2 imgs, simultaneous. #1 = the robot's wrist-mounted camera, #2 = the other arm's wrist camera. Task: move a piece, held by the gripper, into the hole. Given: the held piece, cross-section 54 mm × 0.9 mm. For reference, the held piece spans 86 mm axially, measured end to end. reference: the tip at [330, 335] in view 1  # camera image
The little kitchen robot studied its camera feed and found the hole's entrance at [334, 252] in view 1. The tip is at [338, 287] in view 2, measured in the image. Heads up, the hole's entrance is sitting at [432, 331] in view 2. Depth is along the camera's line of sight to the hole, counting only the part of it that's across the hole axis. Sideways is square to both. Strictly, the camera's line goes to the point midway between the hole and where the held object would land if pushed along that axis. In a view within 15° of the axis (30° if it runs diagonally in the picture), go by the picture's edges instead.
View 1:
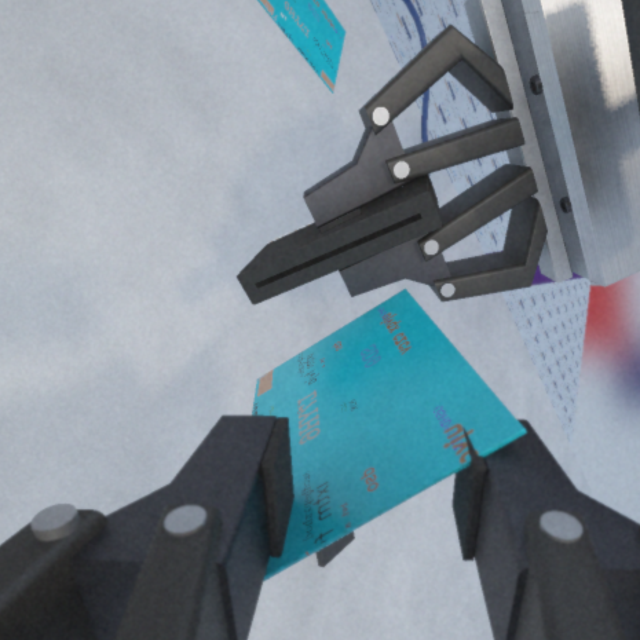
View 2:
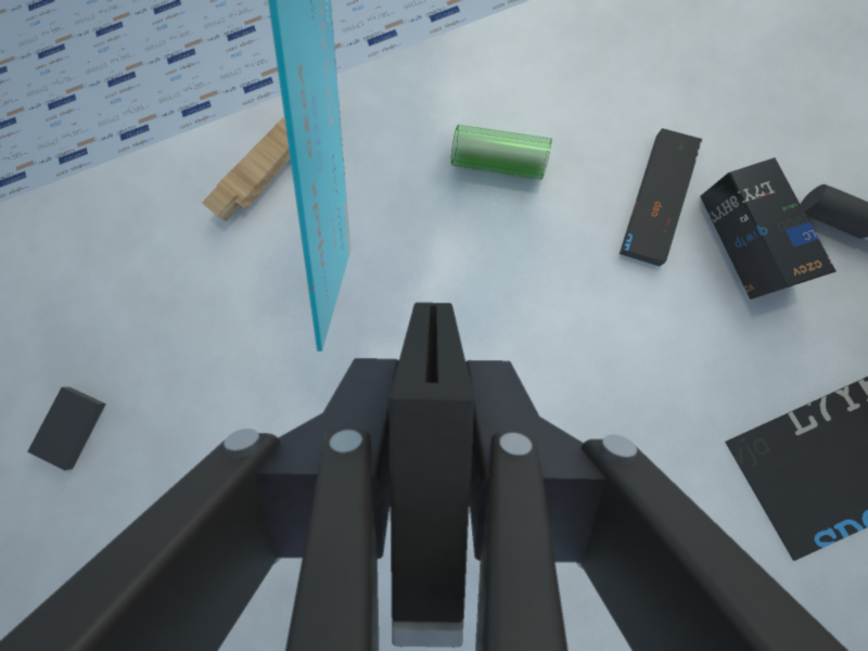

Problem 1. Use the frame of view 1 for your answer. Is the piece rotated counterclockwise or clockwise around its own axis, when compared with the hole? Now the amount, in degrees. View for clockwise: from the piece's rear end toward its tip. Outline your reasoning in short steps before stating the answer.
Across its tip, its midline runs from [261, 377] to [402, 291]
Matched to the hole, that would run from [256, 370] to [405, 299]
So it's rolled about 6° counterclockwise
Final answer: 6° counterclockwise
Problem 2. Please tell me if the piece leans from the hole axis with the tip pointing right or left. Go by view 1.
left
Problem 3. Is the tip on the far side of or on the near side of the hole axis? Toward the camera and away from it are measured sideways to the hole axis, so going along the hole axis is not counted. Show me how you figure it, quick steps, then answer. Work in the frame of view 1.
View 1: tip at [330, 335], hole at [334, 252]
View 2: tip at [338, 287], hole at [432, 331]
Let g be the gap along the axis, d the offset away from view 1's camera, and s the offset to the right in view 1
s ≈ 8.4 mm
In view 1 it looks 22.6 mm out along the axis: 0.32 g + 0.94 d - 0.08 s = 22.6
In view 2 it looks 9.3 mm out along the axis: 0.97 g + 0.19 d - 0.17 s = 9.3
Solving: g = 6.7 mm, d = 22.5 mm
Final answer: far side
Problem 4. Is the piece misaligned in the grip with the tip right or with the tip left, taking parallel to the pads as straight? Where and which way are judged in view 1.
left
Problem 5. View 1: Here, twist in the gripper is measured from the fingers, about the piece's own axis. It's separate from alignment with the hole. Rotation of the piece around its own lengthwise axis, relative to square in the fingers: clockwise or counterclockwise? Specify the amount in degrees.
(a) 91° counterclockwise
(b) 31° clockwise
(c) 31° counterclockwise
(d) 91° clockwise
c
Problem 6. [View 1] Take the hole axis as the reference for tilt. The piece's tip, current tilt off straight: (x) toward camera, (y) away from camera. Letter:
y
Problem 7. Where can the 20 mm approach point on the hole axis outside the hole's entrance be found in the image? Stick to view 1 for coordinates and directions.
[323, 274]
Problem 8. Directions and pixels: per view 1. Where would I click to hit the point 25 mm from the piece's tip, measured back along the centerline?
[337, 366]
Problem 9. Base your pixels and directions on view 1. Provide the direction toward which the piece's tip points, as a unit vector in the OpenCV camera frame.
[-0.15, -0.40, 0.90]
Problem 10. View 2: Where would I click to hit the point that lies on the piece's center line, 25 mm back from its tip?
[326, 169]
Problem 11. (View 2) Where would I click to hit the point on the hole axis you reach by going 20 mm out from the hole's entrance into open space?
[434, 229]
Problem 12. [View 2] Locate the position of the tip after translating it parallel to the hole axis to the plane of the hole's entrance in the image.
[339, 317]
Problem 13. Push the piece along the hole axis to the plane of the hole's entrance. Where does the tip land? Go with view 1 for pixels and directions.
[334, 326]
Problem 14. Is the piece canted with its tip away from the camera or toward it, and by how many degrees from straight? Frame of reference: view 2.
Tip away from the camera, 14°
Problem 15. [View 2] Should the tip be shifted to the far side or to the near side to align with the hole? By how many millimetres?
13.3 mm to the near side
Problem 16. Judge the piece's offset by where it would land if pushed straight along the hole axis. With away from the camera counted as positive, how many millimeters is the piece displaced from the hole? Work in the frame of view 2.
13.3 mm
